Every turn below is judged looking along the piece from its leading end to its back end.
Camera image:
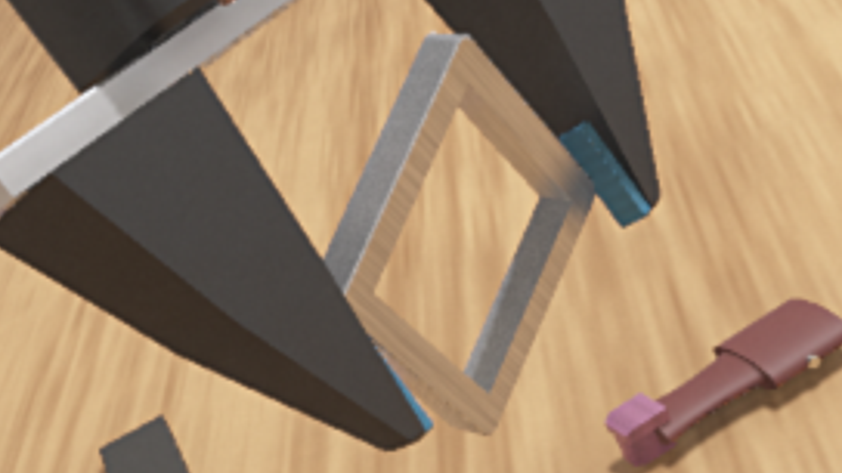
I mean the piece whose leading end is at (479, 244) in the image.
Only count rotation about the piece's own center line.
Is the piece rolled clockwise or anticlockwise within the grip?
Anticlockwise
